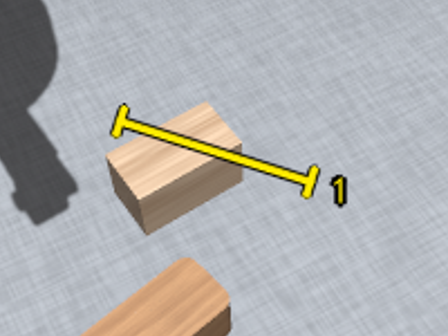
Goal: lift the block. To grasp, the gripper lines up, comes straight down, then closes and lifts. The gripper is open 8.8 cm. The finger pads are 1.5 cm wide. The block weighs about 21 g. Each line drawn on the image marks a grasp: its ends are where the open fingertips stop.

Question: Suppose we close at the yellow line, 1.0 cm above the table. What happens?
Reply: It's held firmly, and lifts cleanly.
